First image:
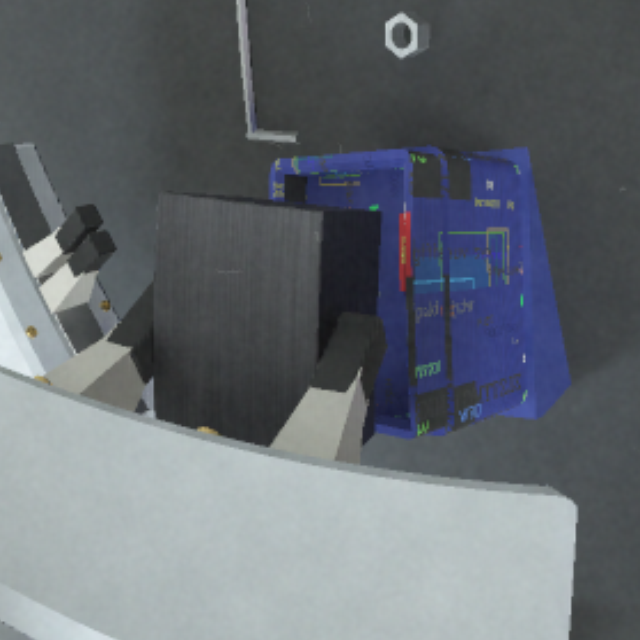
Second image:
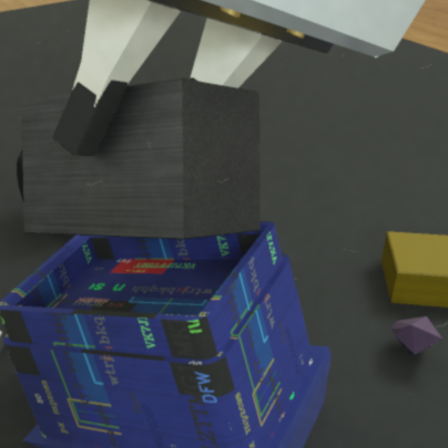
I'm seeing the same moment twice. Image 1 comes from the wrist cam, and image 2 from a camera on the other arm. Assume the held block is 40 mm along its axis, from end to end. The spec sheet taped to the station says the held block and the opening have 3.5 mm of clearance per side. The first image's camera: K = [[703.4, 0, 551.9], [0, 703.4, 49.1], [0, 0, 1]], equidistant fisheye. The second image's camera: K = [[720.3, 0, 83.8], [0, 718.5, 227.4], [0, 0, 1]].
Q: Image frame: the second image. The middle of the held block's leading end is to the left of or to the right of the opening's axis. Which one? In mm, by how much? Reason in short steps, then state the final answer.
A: Leading end at (139, 232), opening at (132, 265)
Gap along the axis ≈ 11.2 mm
Pushed straight in, it lands at (149, 264)
Its miss has a component of 16.4 px to the right
Scale that way ≈ 3.32 px/mm
Offset = 16.4 / 3.32 = 4.9 mm
=> right, 4.9 mm

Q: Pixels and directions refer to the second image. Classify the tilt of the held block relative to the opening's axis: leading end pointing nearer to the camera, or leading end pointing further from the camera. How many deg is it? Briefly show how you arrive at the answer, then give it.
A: If it were straight, the held block would be seen about 68° from end-on
It's seen about 86° from end-on
Its rear end leans 86 - 68 = 18° further from the camera, so its leading end points nearer to the camera
=> nearer, 18 deg

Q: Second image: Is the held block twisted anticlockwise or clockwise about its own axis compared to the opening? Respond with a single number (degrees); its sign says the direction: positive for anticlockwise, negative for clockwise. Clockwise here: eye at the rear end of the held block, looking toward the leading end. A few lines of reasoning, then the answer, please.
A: Across its leading end, its midline runs from (68, 229) to (224, 234)
Matched to the opening, that would run from (63, 230) to (229, 234)
So it's rolled about 5° clockwise
=> -5

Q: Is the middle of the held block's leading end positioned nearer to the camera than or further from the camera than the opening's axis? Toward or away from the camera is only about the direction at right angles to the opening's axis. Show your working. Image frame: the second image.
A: The second image: leading end at (139, 232), opening at (132, 265)
The first image: leading end at (304, 315), opening at (334, 290)
Let g be the gap along the axis, d the offset away from the second image's camera, and s the offset to the right in the second image
s ≈ 4.9 mm
In the second image it looks 8.7 mm out along the axis: 0.91 g + 0.42 d - 0.01 s = 8.7
In the first image it looks 8.2 mm out along the axis: 0.71 g - 0.6 d - 0.36 s = 8.2
Solving: g = 11.2 mm, d = -3.4 mm
=> nearer

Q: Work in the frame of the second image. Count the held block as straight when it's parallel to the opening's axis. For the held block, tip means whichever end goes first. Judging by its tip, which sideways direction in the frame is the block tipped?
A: Left

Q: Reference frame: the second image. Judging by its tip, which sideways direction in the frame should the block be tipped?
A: Right
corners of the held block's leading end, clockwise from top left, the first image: (243, 196), (382, 210), (375, 434), (237, 408)
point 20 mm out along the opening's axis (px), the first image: (277, 293)
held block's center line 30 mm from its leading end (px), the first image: (251, 334)
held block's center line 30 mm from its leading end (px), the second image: (138, 129)
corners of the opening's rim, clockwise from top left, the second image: (10, 301), (88, 232), (259, 227), (194, 311)
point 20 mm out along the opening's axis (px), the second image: (113, 206)
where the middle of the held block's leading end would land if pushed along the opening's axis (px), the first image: (335, 313)

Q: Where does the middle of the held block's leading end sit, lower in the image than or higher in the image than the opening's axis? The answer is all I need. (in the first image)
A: lower

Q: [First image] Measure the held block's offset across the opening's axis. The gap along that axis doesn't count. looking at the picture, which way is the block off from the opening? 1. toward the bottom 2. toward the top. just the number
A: 1

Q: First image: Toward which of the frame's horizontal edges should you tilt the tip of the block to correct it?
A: Toward the bottom edge

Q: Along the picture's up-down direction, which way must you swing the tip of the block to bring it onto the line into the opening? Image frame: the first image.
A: Downward
